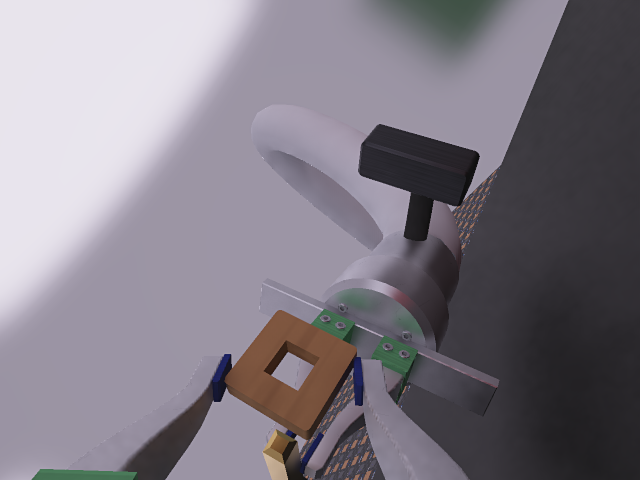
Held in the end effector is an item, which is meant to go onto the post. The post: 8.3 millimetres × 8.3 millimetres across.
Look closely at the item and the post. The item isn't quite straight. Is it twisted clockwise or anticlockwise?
clockwise
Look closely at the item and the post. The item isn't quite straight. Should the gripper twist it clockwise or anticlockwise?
anticlockwise
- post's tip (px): (279, 444)
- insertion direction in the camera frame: [0.03, 0.65, 0.76]
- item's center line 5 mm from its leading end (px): (292, 367)
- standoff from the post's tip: 27 mm
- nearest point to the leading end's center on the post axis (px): (271, 412)
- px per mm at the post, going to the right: 3.2
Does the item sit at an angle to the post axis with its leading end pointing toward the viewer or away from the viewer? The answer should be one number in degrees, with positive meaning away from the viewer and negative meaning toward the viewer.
-2
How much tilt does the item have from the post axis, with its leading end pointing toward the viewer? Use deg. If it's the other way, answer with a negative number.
2
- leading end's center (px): (293, 375)
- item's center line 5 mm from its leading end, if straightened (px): (292, 368)
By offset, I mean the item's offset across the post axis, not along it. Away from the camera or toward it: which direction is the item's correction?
Toward the camera.
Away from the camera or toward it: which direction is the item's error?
Away from the camera.
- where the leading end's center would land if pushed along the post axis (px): (298, 410)
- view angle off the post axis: 18°
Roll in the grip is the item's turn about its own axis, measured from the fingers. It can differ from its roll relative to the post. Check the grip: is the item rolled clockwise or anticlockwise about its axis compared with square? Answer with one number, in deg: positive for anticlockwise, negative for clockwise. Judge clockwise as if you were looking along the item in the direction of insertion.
-29
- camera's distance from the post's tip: 16.5 cm
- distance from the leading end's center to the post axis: 12 mm
